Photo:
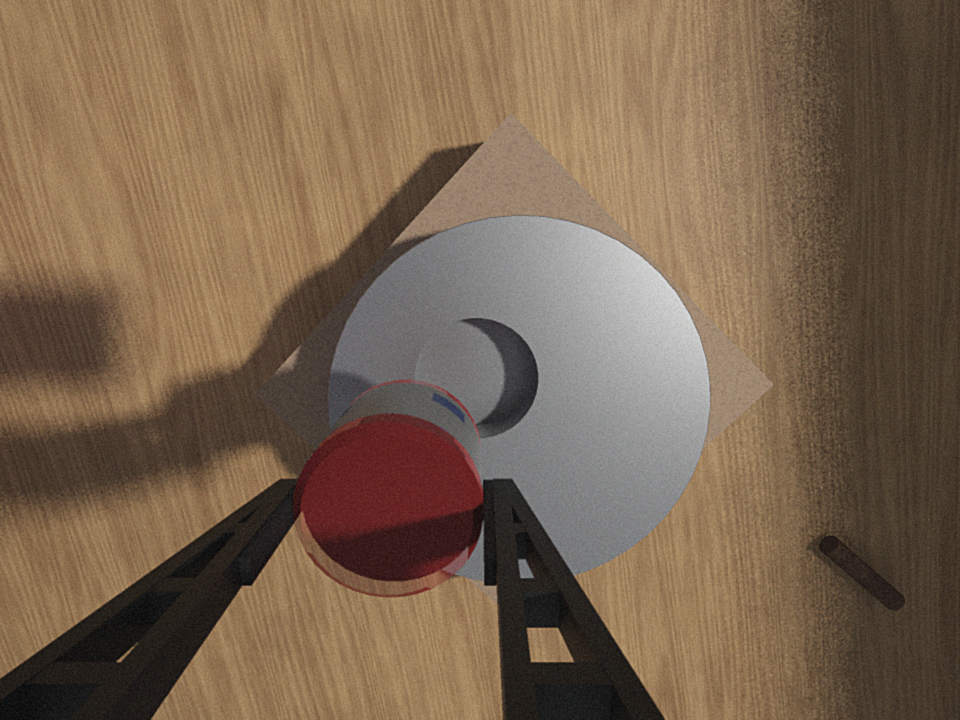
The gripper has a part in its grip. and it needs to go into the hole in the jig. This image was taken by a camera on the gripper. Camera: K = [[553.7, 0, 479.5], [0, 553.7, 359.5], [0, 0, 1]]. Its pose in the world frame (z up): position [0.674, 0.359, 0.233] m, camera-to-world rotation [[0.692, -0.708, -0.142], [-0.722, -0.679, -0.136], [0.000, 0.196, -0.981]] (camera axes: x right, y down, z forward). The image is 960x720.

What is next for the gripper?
Shift the part 0.0144 m right and 0.0126 m to the near side. Then slide it straight in.
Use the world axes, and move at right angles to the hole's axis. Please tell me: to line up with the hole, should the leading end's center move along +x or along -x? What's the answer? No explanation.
+x
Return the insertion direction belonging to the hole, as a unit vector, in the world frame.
[0.00, 0.00, -1.00]
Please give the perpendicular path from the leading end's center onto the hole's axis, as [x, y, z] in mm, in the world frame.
[18.3, -5.6, 0.0]
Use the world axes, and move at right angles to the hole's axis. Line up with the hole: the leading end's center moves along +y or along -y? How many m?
-y, 0.0056 m
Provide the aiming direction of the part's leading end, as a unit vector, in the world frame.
[-0.01, 0.02, -1.00]
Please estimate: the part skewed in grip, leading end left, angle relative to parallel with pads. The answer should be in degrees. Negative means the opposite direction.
1
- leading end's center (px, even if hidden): (408, 447)
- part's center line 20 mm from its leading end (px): (398, 481)
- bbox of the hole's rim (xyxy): [414, 318, 537, 438]
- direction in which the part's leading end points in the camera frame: [-0.02, -0.20, 0.98]
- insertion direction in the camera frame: [0.00, -0.20, 0.98]
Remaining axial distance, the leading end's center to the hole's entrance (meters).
Hard to tell when looking along the axis: probably 0.0270 to 0.0440 m. A side view would settle it.
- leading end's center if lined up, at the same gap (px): (475, 411)
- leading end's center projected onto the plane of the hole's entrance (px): (422, 409)
